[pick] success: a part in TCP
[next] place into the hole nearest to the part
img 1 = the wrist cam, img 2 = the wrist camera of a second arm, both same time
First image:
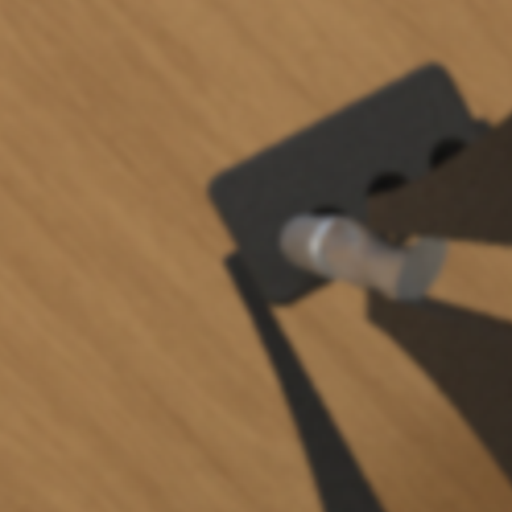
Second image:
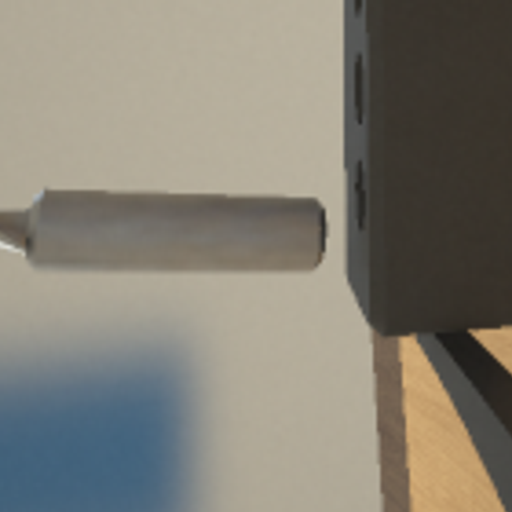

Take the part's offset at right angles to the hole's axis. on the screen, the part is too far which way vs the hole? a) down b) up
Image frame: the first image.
a

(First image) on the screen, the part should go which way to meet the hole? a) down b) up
b

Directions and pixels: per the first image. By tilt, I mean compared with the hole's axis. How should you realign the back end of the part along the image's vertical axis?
Tilt it up

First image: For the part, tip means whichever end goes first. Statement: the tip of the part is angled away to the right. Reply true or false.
false

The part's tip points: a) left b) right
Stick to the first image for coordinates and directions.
a

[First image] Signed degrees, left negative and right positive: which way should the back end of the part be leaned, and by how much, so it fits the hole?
-8°

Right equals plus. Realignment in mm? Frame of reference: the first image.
5.6 mm

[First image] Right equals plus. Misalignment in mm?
-5.6 mm

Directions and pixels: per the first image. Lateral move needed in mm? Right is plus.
5.6 mm
